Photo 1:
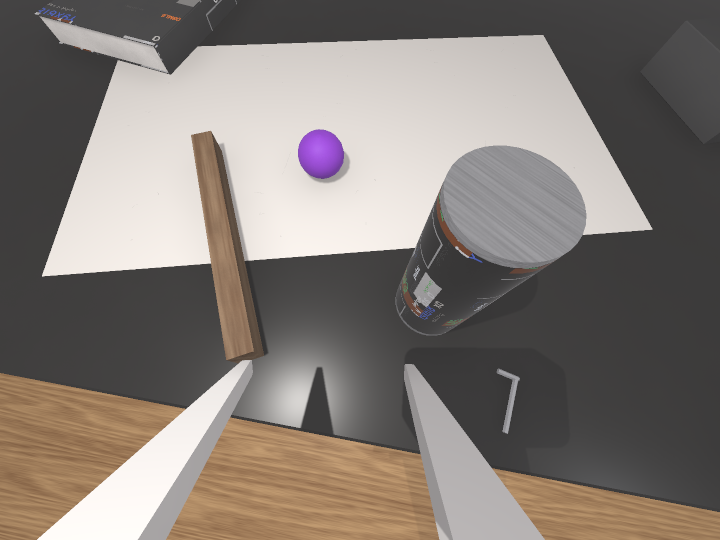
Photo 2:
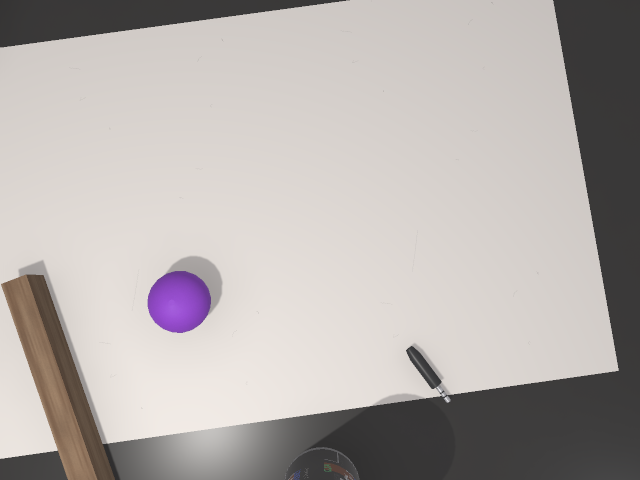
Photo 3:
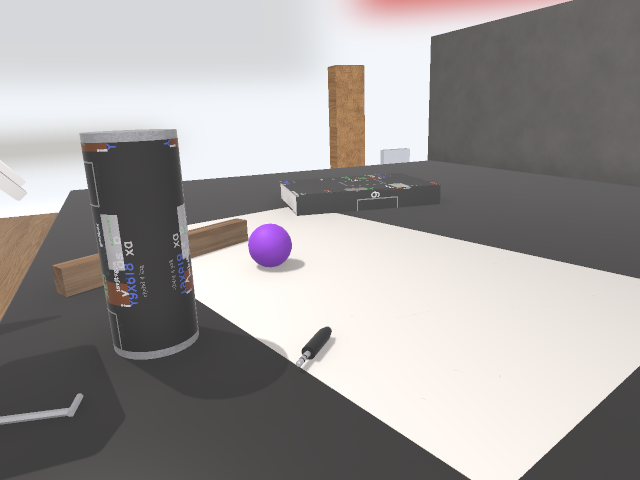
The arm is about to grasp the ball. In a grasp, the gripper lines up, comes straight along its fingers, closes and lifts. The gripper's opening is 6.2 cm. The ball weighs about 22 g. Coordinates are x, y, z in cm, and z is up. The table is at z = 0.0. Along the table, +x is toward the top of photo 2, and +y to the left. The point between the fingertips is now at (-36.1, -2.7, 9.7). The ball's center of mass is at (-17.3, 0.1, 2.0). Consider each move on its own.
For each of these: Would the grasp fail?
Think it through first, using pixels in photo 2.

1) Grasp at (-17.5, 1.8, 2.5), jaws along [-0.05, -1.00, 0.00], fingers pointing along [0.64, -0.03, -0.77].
Open fingertips: (106, 301) and (199, 306)
Their height above the table: 2.5 cm
Way in: a finger hits the ball at (197, 314).
Answer: Yes.

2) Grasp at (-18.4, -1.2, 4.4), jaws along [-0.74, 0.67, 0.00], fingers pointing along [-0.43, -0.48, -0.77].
Open fingertips: (158, 357) and (225, 283)
Their height above the table: 4.4 cm
Way in: clear.
Between the pads: nothing. They close 0.5 cm to the side of it.
Answer: Yes.

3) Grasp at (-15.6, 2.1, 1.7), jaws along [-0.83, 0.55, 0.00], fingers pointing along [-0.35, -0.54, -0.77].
Open fingertips: (125, 314) and (177, 238)
Their height above the table: 1.7 cm
Way in: clear.
Between the pads: nothing. They close 0.4 cm to the side of it.
Answer: Yes.

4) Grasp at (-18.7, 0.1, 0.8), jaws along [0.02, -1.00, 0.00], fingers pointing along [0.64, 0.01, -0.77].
Open fingertips: (139, 322) and (228, 320)
Their height above the table: 0.8 cm
Way in: clear.
The fingers overlap it by 1.4 cm from their tips.
They meet a corner or a slope.
That's too steep for friction to hold.
Answer: Yes.

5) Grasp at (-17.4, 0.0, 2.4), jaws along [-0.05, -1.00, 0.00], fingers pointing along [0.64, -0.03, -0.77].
Open fingertips: (133, 300) and (226, 304)
Their height above the table: 2.4 cm
Way in: clear.
The fingers overlap it by 1.8 cm from their tips.
Width at the pads: 4.0 cm
Once gripped, the pads press on it about 15° from head-on.
Weight: about 22 g
Center of mass: (179, 301)
The pads can hold that.
Answer: No.
